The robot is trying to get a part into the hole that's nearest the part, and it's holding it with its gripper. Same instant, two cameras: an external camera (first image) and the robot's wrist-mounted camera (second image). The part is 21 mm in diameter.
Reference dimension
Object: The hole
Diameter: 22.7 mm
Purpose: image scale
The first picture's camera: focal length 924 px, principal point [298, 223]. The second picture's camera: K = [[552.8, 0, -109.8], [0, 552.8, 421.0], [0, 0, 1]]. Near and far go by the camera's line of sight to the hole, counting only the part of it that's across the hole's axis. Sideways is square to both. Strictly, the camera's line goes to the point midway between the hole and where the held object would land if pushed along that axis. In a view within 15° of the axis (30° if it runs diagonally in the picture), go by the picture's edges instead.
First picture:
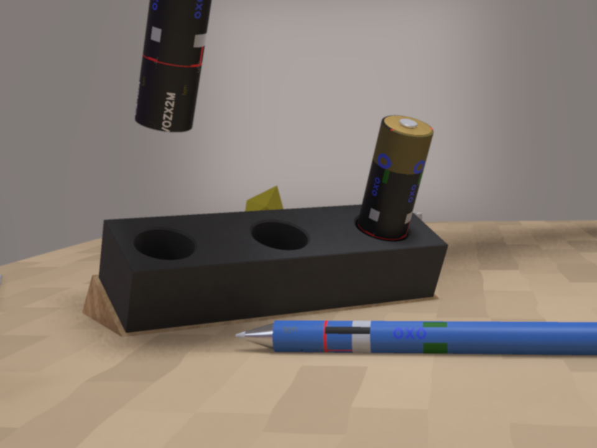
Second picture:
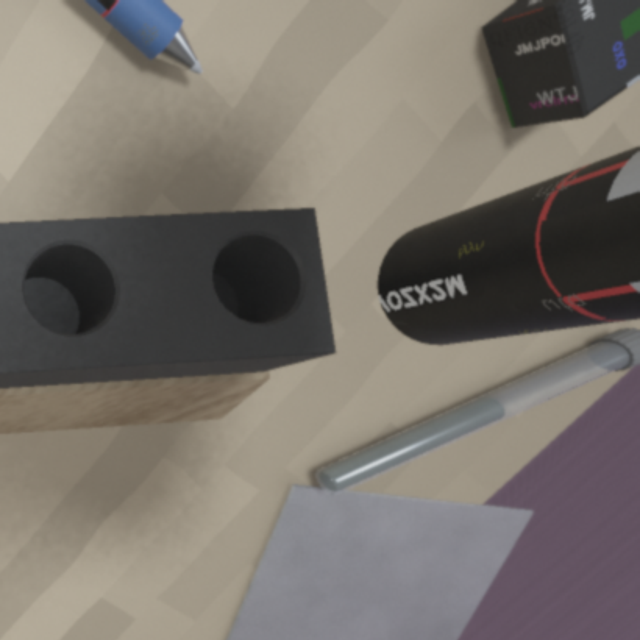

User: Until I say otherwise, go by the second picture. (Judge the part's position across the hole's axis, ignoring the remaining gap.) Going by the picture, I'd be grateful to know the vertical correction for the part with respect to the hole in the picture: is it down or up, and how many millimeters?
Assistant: Up, 15 mm
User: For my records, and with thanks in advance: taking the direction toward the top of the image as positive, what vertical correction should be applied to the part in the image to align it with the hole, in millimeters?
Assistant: +15 mm
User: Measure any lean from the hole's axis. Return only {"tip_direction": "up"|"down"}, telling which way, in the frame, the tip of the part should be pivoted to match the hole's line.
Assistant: {"tip_direction": "down"}
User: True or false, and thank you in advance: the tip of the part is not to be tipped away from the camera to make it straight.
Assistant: True
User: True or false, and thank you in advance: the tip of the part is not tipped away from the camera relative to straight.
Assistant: False
